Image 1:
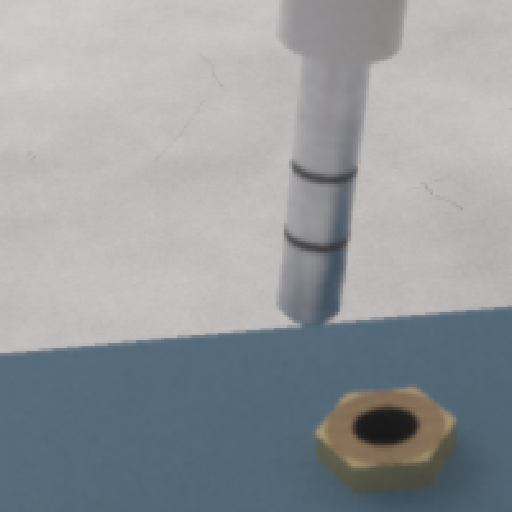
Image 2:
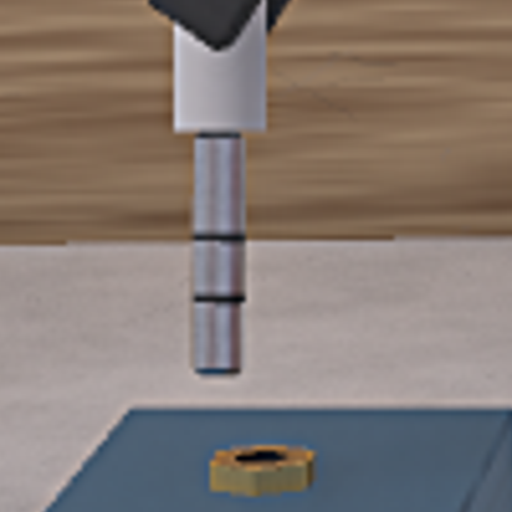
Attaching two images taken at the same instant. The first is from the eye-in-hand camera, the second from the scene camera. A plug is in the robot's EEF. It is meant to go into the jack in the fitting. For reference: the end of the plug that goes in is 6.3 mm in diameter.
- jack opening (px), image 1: (385, 426)
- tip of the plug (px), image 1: (308, 312)
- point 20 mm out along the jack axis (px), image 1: (372, 257)
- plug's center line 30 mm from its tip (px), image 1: (339, 37)
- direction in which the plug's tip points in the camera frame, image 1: [-0.11, 0.85, 0.51]
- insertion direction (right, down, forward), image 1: [0.07, 0.86, 0.50]
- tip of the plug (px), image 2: (218, 375)
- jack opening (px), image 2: (262, 457)
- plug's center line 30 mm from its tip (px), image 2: (219, 130)
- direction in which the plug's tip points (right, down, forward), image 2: [-0.02, 0.99, 0.16]
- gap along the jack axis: 12.0 mm
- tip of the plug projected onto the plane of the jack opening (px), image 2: (223, 470)
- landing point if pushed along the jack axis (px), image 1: (317, 410)

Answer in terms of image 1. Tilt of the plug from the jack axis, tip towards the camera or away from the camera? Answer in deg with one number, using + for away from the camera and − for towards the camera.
1.3

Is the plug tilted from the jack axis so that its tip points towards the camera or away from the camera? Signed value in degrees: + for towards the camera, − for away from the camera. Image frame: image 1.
-1.3

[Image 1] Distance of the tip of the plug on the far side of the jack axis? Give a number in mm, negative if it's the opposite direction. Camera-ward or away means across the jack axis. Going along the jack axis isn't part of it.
3.8

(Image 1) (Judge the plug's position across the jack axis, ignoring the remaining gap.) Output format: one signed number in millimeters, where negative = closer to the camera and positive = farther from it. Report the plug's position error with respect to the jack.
3.8

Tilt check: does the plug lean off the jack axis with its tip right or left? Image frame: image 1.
left

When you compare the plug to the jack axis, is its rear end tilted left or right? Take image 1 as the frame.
right
